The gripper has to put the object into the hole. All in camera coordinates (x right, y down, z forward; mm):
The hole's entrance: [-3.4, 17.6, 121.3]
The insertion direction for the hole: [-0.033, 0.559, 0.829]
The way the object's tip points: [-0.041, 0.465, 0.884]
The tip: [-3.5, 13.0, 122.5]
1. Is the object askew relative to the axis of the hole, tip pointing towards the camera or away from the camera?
away
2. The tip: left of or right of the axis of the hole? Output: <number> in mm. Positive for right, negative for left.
-0.1
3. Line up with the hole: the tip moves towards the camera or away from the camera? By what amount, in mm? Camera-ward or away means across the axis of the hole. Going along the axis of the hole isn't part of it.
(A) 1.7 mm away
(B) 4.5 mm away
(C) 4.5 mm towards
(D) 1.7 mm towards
C
